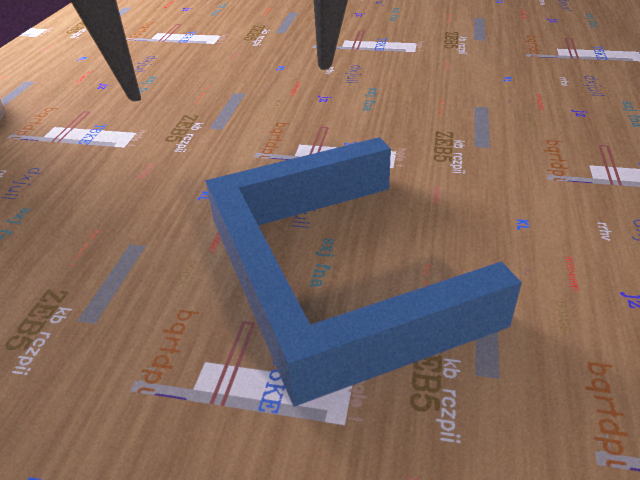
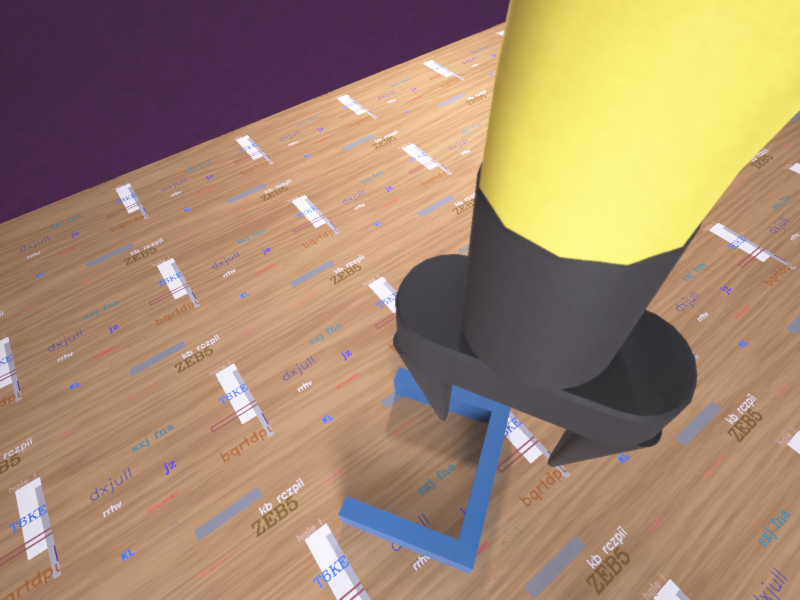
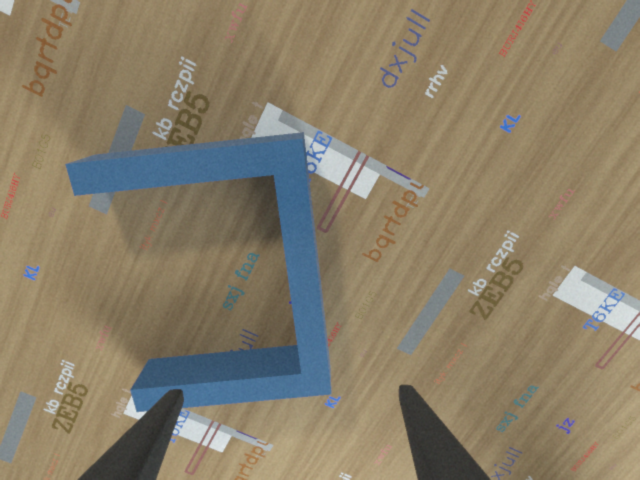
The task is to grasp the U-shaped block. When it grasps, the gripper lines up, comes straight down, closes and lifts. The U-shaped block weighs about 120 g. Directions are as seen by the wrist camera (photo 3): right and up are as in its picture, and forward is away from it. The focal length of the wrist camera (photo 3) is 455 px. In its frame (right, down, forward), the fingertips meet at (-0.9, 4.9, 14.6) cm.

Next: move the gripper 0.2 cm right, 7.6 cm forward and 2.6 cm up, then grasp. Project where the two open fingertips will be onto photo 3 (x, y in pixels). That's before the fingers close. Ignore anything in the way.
(234, 289) and (375, 286)

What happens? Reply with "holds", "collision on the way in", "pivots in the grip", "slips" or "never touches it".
never touches it
